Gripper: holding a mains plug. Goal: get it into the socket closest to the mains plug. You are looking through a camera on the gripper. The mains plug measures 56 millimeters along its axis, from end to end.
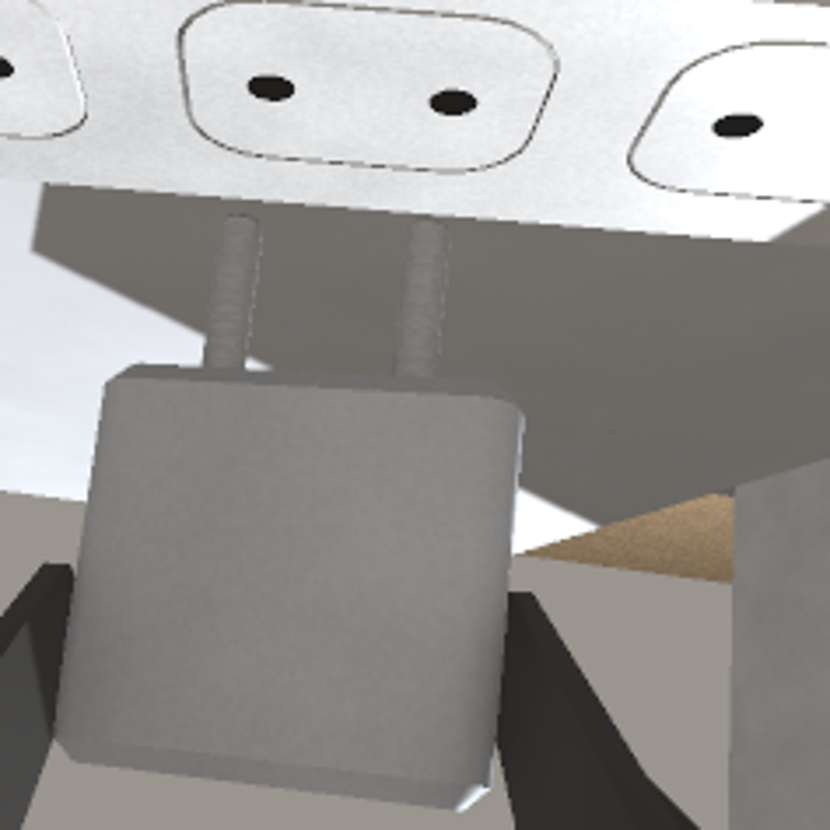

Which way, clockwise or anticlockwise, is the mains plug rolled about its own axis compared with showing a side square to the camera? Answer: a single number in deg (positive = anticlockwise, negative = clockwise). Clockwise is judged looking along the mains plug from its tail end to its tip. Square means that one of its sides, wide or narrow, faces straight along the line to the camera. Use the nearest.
12
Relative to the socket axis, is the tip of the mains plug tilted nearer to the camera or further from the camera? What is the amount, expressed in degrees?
0 degrees
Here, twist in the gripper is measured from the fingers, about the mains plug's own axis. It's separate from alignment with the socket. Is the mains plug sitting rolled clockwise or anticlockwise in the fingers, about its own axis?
anticlockwise
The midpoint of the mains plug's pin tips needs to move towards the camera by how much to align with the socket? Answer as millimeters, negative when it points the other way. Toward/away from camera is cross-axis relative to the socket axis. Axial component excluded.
-2
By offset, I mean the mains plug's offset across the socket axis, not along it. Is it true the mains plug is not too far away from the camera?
Yes
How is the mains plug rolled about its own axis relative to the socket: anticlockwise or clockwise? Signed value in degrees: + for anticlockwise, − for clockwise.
12
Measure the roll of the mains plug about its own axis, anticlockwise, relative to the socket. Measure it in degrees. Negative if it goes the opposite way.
12
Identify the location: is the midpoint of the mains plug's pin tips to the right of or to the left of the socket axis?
left
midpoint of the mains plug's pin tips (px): (334, 223)
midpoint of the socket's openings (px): (361, 95)
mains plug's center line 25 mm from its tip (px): (305, 464)
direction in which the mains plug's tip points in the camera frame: [0.12, -0.98, 0.18]
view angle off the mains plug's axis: 65 degrees
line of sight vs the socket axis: 60 degrees
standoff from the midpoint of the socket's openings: 15 mm
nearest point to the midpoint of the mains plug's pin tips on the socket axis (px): (350, 232)
